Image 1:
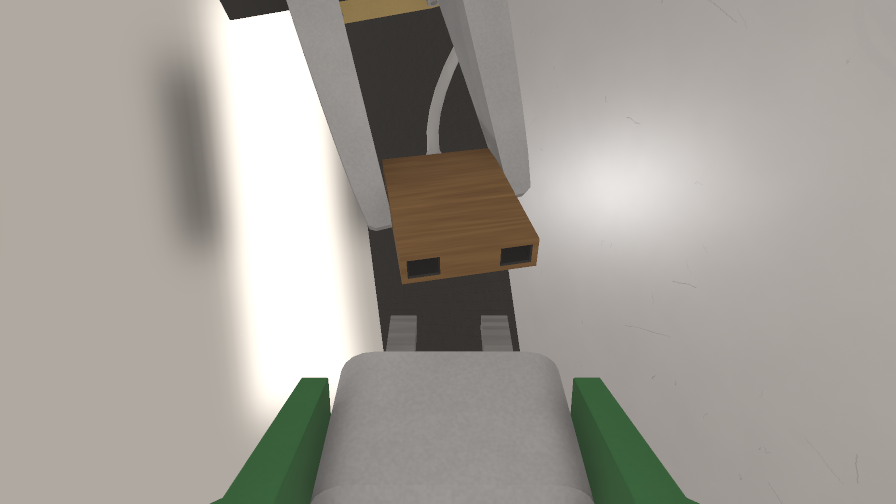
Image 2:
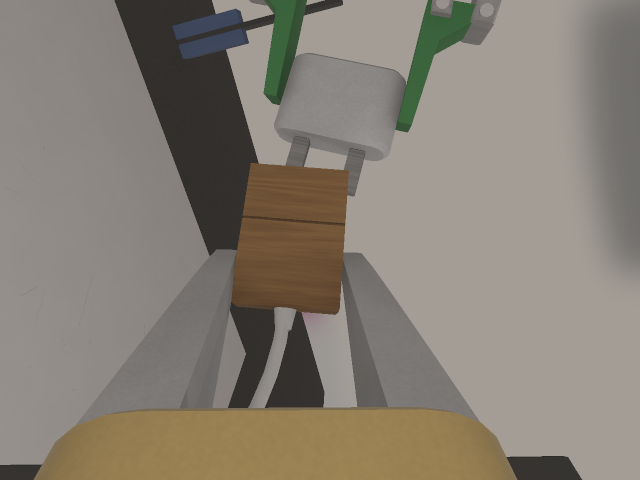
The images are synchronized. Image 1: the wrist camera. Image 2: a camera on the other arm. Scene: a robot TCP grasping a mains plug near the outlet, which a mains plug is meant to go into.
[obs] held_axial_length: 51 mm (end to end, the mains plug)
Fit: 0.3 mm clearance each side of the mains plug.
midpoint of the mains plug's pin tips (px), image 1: x=448, y=320
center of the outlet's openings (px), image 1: x=470, y=261
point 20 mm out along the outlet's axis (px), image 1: x=492, y=324
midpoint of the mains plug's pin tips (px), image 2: x=318, y=187
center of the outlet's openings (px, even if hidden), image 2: x=300, y=172
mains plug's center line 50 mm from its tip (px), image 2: x=349, y=72
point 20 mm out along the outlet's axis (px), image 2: x=305, y=122
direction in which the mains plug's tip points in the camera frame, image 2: [-0.25, 0.95, -0.19]
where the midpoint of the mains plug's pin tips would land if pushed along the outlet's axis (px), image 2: x=317, y=193
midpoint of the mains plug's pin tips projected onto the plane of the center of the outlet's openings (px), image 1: x=446, y=312
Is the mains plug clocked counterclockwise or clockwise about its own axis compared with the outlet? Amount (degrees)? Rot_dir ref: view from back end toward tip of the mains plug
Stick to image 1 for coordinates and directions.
clockwise, 2°
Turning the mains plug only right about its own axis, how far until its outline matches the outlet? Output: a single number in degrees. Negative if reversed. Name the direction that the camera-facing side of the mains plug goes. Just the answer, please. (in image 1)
-2
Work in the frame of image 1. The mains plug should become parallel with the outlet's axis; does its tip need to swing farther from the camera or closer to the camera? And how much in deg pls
closer, 9°
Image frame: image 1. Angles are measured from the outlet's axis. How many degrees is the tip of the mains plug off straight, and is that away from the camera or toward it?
9°, away from the camera
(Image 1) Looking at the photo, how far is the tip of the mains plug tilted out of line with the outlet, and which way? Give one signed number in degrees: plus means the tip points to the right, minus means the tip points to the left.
8°
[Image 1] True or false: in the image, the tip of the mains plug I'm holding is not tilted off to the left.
True
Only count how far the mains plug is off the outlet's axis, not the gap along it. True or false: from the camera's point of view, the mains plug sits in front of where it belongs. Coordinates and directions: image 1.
False
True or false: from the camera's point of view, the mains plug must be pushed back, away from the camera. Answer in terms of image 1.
False
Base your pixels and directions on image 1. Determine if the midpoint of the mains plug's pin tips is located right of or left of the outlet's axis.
left
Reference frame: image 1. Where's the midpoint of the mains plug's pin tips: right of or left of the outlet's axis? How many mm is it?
left, 9.0 mm
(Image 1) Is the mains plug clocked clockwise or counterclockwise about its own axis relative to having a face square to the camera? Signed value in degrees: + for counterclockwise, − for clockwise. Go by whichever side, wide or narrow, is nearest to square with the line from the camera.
-1
